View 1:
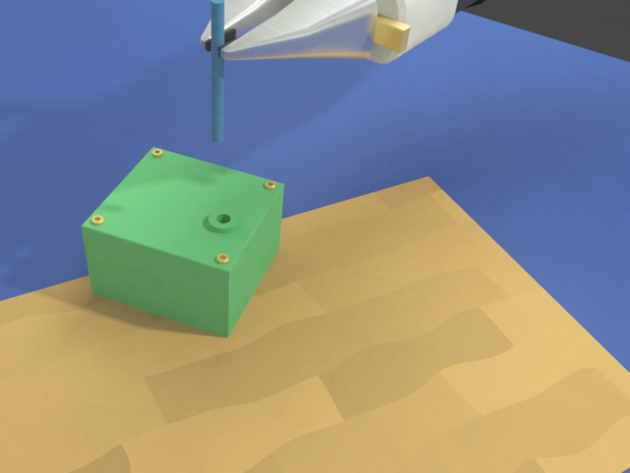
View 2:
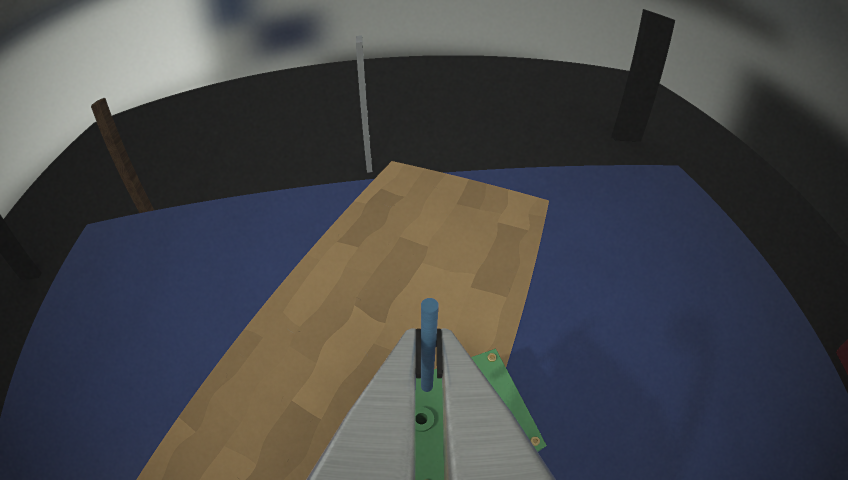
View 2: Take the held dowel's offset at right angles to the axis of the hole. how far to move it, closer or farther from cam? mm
closer, 1.8 mm
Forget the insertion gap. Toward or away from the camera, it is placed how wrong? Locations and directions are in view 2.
Too far away from the camera
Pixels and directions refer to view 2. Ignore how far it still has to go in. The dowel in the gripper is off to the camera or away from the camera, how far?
Away from the camera, 1.8 mm.
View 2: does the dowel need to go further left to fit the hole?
yes
